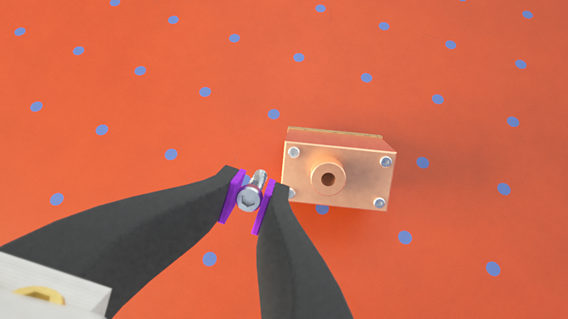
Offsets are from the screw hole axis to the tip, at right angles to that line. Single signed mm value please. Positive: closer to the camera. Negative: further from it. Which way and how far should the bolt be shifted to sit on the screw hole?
-6.9
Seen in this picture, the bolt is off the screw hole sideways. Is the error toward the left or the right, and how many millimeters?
Toward the left, 31.9 mm
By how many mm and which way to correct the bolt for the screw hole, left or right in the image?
31.9 mm right
